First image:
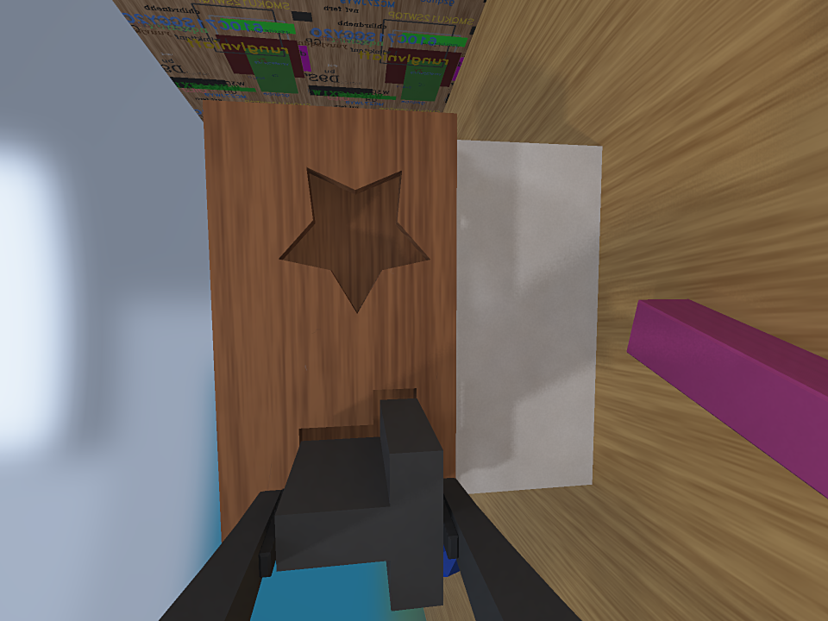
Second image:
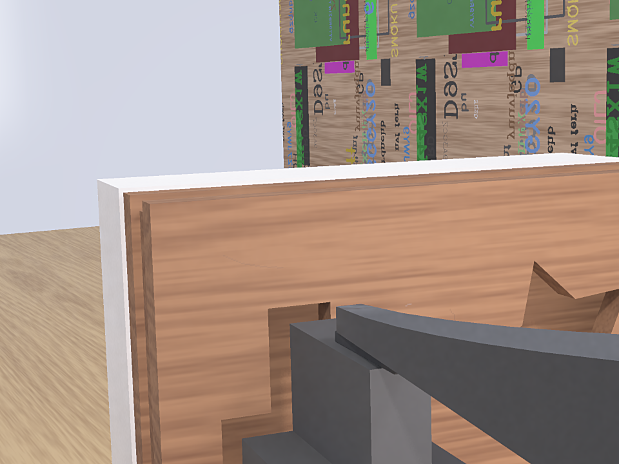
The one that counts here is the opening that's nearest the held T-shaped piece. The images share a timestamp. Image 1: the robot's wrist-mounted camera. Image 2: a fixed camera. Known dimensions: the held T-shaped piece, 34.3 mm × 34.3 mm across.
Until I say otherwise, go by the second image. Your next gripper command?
It's lined up and straight, so guide it straight in.
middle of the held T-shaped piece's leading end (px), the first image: (360, 456)
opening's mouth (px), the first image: (359, 447)
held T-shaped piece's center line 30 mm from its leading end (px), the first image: (361, 510)
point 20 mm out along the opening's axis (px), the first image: (359, 476)
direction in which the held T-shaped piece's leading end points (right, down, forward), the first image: [-0.14, -0.08, 0.99]
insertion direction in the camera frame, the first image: [-0.14, -0.08, 0.99]
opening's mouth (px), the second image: (301, 388)
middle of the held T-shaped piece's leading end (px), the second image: (318, 399)
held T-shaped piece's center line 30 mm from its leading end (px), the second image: (378, 443)
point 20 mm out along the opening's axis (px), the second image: (337, 413)
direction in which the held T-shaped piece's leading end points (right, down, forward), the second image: [-0.37, -0.11, 0.92]
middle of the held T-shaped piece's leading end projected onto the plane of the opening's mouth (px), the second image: (303, 389)
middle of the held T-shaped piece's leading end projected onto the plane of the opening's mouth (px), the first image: (360, 446)
